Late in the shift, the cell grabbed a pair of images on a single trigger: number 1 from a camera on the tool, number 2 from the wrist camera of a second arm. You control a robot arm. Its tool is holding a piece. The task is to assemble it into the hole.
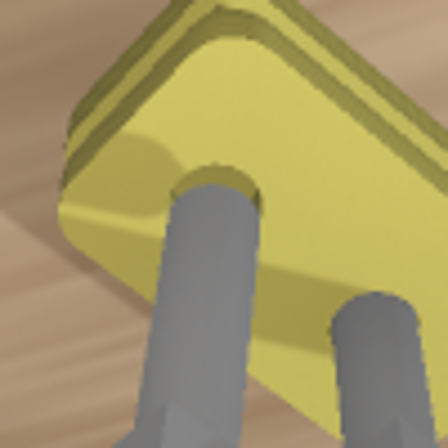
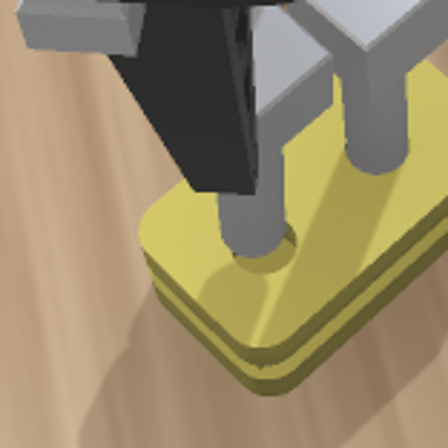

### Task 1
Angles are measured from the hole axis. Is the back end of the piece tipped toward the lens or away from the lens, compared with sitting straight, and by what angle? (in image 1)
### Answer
Away from the lens, 4°
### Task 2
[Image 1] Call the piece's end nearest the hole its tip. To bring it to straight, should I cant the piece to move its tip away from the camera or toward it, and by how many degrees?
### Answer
Tip away from the camera, 4°
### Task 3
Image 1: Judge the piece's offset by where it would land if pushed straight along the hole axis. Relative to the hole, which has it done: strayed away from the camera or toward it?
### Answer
toward
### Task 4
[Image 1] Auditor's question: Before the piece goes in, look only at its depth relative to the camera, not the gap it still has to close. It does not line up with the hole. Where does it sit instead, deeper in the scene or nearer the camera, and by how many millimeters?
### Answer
Nearer the camera, 1.2 mm
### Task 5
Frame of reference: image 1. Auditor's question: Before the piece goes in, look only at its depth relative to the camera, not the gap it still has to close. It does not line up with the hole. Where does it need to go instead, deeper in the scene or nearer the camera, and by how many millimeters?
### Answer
Deeper in the scene, 1.2 mm
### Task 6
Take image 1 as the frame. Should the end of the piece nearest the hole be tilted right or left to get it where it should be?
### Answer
left
